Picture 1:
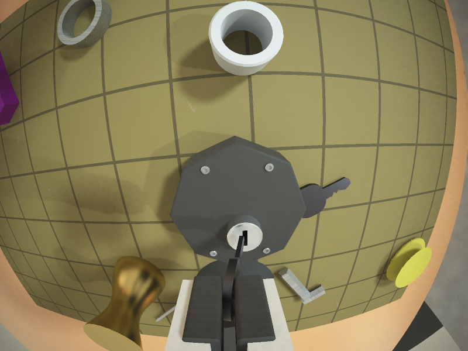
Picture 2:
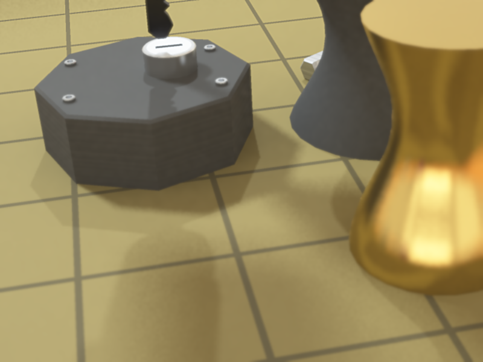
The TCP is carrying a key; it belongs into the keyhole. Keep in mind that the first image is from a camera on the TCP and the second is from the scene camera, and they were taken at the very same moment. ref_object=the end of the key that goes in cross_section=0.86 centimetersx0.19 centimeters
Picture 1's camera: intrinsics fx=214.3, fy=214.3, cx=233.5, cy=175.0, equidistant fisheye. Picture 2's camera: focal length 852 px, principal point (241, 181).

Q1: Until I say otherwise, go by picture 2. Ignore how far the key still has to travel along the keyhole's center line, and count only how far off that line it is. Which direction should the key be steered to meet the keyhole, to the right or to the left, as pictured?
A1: It should be steered to the right.
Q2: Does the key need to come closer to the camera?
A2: No.
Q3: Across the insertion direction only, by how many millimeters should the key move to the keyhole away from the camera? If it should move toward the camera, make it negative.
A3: +1.7 mm
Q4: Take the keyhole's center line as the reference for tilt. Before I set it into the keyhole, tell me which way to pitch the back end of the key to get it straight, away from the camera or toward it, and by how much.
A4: Away from the camera by 10°
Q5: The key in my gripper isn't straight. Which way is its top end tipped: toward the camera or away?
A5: Toward the camera.
